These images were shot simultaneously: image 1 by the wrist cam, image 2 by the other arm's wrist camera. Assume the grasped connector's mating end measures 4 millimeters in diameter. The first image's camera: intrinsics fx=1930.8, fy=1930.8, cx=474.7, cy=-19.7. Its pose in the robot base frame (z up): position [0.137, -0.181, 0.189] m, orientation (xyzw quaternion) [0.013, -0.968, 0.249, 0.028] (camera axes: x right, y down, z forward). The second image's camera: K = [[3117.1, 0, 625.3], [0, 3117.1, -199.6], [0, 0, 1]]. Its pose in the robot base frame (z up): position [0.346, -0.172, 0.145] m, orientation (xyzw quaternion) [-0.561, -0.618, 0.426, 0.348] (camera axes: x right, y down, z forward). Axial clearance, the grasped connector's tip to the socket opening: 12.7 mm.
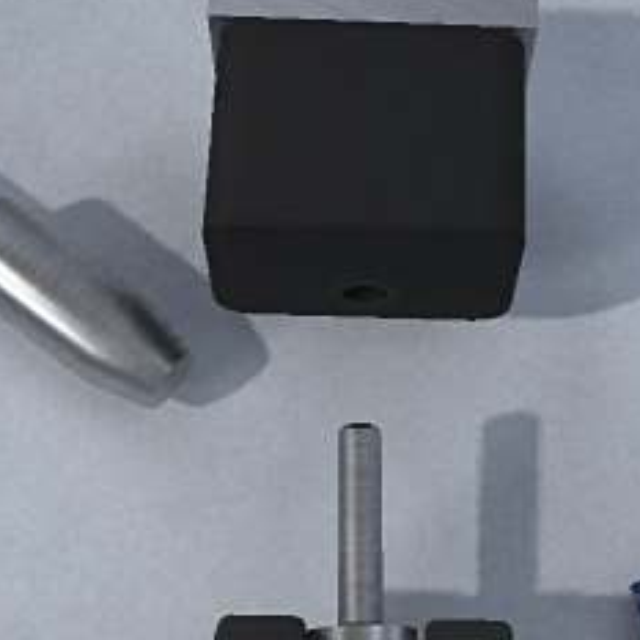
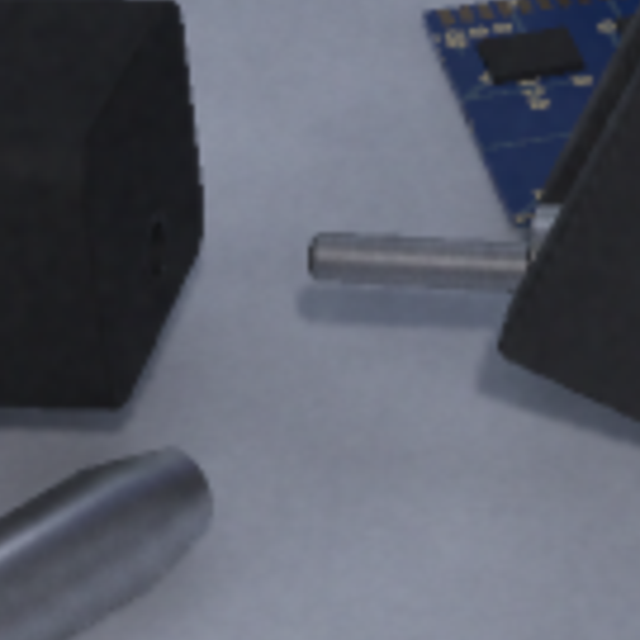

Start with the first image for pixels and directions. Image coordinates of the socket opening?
[365, 293]

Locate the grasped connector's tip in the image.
[359, 426]

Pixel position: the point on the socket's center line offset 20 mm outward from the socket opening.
[356, 506]

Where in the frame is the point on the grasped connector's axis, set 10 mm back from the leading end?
[359, 538]

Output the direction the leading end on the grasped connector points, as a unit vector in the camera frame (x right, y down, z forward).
[-0.03, -0.91, 0.42]

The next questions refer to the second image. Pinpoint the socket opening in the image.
[156, 249]

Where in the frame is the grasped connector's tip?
[310, 256]

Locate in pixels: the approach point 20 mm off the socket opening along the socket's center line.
[400, 256]

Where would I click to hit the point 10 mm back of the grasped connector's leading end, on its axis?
[435, 263]

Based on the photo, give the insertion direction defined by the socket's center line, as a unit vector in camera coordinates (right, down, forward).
[-0.99, -0.01, 0.14]

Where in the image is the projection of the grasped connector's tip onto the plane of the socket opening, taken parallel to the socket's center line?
[157, 252]

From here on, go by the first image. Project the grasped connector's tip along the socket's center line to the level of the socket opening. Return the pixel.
[364, 294]

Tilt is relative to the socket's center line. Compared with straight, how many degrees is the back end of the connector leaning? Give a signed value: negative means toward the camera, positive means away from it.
+4°

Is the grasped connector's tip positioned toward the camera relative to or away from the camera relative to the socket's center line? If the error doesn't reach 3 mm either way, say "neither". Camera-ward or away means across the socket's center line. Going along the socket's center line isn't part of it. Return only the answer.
neither

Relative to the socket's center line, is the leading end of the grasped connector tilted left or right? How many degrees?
3 degrees left
